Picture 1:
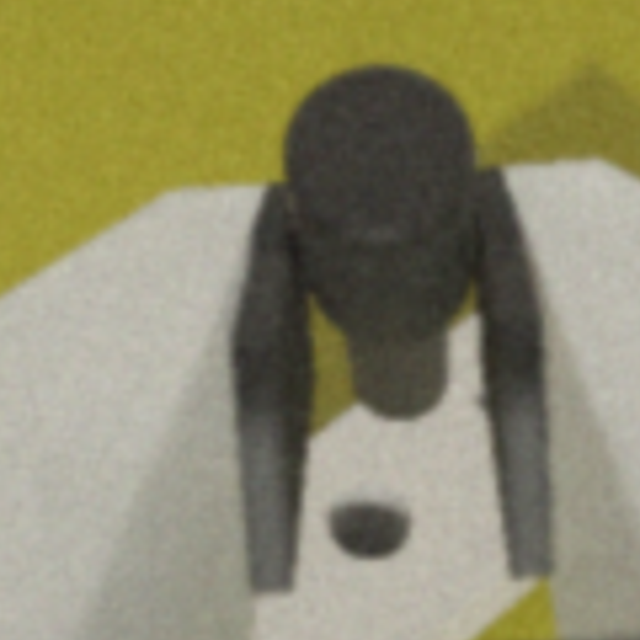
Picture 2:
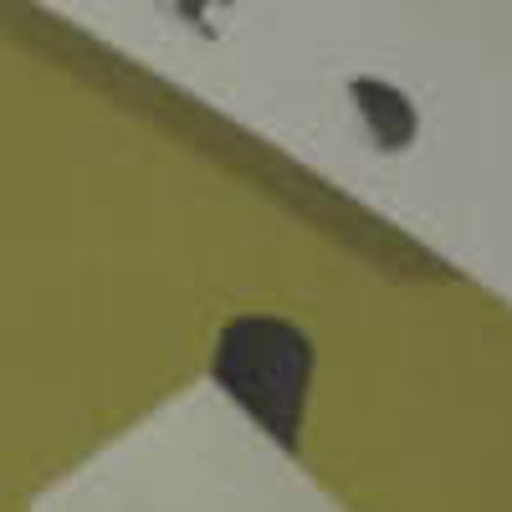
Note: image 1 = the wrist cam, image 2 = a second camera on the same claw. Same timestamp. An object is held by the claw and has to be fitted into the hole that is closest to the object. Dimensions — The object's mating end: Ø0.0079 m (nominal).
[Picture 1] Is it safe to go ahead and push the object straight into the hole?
No. Swing the object's back end 5° right and 12° away from the camera, pivoting on its leading end. Move the object 1.6 mm away from the camera. Then slide it straight in.
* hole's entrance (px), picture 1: (369, 521)
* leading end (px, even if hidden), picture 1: (400, 377)
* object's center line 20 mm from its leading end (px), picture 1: (392, 291)
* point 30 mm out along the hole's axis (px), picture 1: (404, 373)
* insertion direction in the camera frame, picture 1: [-0.01, 0.63, 0.77]
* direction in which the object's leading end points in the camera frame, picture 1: [0.14, 0.49, 0.86]
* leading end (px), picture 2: (267, 344)
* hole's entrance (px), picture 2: (375, 115)
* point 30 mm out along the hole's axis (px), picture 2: (259, 322)
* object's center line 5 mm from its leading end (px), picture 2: (257, 390)
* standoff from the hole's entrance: 32.2 mm
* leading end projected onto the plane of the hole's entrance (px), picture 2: (392, 118)
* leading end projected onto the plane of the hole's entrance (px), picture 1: (363, 536)
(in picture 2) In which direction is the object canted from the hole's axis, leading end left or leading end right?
left
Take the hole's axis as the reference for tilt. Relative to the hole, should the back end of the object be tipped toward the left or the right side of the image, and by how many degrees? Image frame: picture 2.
Toward the left side, 13 degrees
